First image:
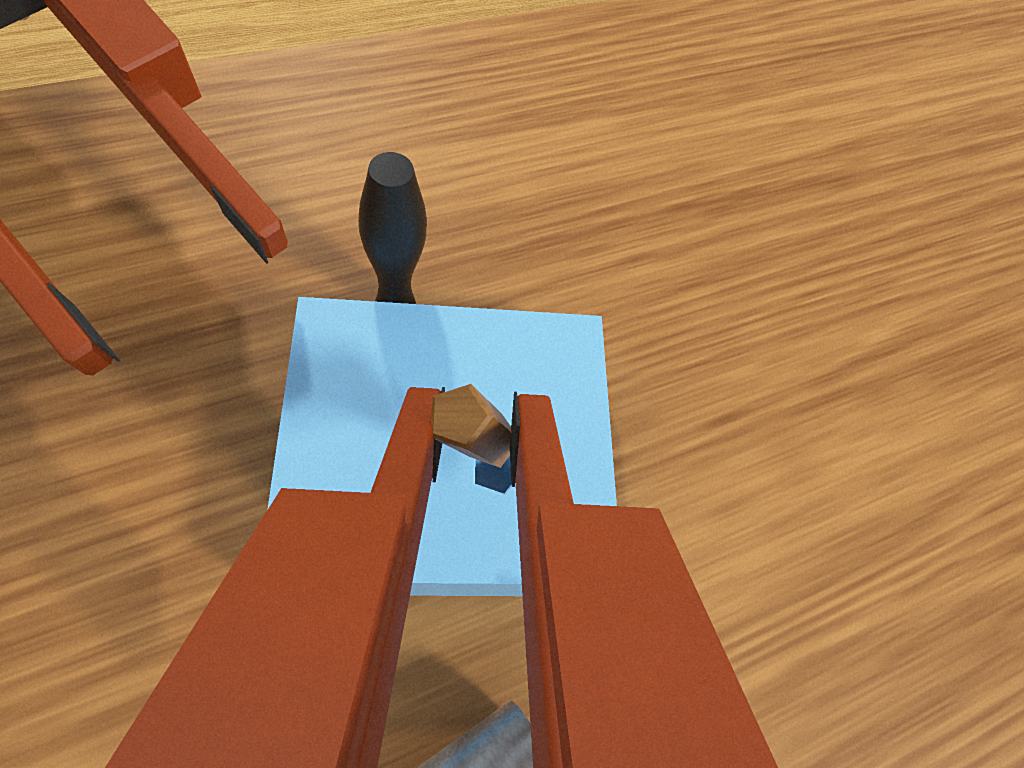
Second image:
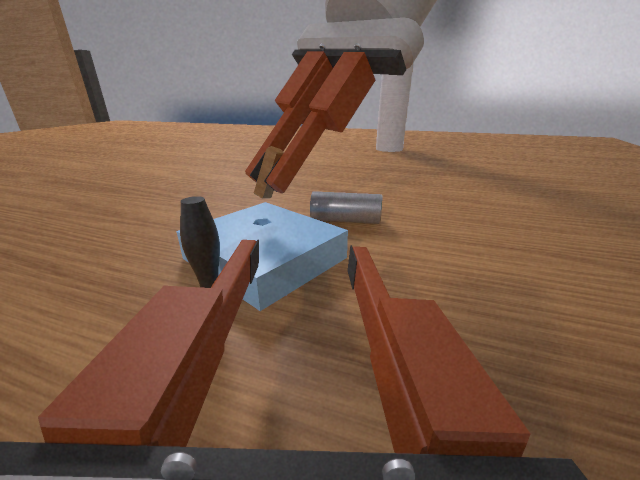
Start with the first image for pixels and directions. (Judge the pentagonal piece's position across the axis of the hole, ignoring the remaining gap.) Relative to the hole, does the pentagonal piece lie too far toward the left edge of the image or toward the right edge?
It lies too far toward the left edge.
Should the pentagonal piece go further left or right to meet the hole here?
right
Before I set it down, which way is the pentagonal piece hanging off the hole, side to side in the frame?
Left
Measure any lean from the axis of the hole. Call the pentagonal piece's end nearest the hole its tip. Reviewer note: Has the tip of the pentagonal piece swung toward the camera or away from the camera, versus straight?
The tip has swung 17.4° away from the camera.
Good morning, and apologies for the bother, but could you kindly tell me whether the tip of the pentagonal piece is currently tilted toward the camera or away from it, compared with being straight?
Away
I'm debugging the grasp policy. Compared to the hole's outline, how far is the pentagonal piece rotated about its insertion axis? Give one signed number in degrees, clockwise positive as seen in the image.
2.8°
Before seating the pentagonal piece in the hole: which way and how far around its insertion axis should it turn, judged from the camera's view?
counterclockwise 2.8°
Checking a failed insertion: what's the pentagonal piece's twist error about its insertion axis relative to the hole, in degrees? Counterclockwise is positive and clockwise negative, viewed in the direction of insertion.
-2.8°
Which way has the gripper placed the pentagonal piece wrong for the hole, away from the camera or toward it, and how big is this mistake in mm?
Toward the camera, 1.1 mm.
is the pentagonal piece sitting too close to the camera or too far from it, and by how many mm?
too close to the camera, 1.1 mm
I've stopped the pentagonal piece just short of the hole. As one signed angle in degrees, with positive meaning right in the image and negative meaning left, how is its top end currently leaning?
-13.1°
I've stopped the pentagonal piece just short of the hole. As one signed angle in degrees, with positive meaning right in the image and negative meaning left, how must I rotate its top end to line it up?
13.1°
